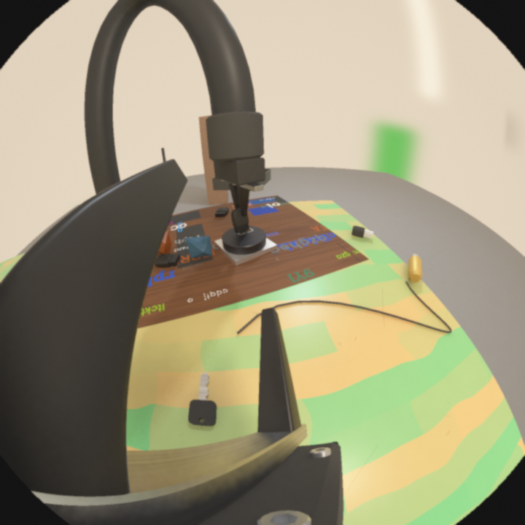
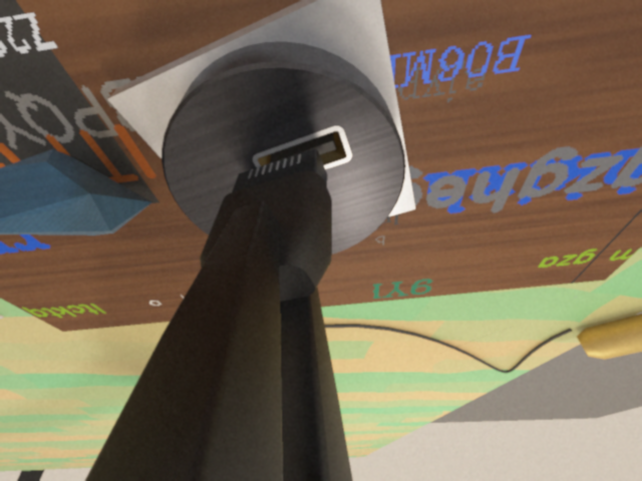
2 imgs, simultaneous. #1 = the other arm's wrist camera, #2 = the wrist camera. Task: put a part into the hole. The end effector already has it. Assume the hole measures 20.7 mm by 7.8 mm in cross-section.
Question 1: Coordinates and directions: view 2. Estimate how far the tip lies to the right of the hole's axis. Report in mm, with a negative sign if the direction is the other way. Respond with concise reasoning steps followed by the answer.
Tip at [282, 174], hole at [302, 158]
Gap along the axis ≈ 3.3 mm
Pushed straight in, it lands at [283, 166]
Its miss has a component of 18.8 px to the left
Scale that way ≈ 4.13 px/mm
Offset = 18.8 / 4.13 = 4.6 mm
Answer: -4.6
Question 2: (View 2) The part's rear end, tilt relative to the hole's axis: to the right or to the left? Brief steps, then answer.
Tip at [282, 174]
10 mm back along its center line: [277, 200]
If it were straight, that would be at [280, 202]
The difference has a component of 3.4 px to the left
At about 4.67 px/mm, that's 3.4 / 4.67 = 0.7 mm
Its rear end leans asin(0.7 / 10) = 4° that way, so its tip points to the right
Answer: left
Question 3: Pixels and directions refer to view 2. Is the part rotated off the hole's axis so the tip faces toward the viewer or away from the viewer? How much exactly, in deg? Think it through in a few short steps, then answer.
Tip at [282, 174]
10 mm back along its center line: [277, 200]
If it were straight, that would be at [280, 202]
The difference has a component of 1.5 px toward the viewer
At about 3.46 px/mm, that's 1.5 / 3.46 = 0.4 mm
Its rear end leans asin(0.4 / 10) = 2° that way, so its tip points away from the viewer
Answer: away, 2°
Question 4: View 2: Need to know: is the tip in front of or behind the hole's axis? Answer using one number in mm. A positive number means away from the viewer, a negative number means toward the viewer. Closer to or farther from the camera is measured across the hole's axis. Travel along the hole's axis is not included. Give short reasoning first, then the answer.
View 2: tip at [282, 174], hole at [302, 158]
View 1: tip at [242, 230], hole at [245, 231]
Let g be the gap along the axis, d the offset away from view 2's camera, and s the offset to the right in view 2
s ≈ -4.5 mm
In view 2 it looks 3.8 mm out along the axis: 0.56 g + 0.83 d + 0.05 s = 3.8
In view 1 it looks 1.6 mm out along the axis: 0.89 g - 0.45 d + 0.02 s = 1.6
Solving: g = 3.2 mm, d = 2.7 mm
Answer: 2.7
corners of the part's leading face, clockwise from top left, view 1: [234, 232], [246, 227], [249, 229], [237, 233]
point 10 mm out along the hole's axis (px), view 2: [302, 184]
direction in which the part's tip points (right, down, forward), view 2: [0.03, -0.72, 0.69]
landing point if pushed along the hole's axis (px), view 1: [242, 232]
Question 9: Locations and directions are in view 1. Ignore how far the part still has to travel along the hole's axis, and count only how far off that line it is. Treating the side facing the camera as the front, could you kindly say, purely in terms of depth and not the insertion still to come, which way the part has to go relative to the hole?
Toward the back
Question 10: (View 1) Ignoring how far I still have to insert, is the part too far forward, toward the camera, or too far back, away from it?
It's too far forward.
